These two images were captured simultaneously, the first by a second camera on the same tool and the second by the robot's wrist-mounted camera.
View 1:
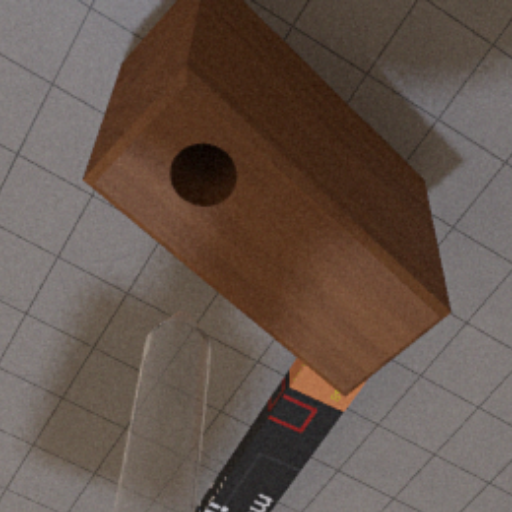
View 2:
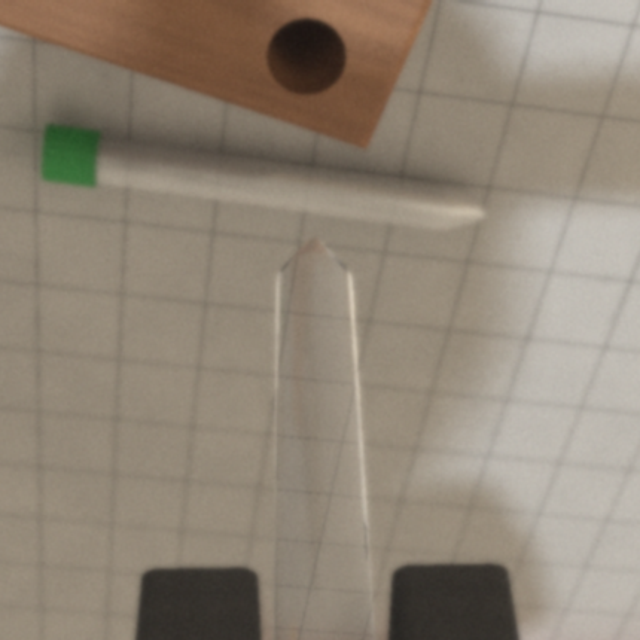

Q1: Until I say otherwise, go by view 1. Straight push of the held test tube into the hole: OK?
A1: Yes. It's lined up and straight, so push it straight in.
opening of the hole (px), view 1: [203, 175]
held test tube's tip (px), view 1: [182, 317]
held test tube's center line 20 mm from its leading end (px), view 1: [169, 409]
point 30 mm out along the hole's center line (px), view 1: [189, 268]
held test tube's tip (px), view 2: [313, 245]
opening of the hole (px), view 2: [306, 57]
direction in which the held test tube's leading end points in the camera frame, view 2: [-0.02, -0.73, 0.69]
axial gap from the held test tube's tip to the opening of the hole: 43.9 mm
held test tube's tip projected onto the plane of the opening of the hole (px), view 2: [307, 62]
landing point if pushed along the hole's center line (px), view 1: [204, 171]
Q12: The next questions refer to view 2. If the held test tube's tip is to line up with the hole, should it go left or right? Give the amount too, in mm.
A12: 0.1 mm left
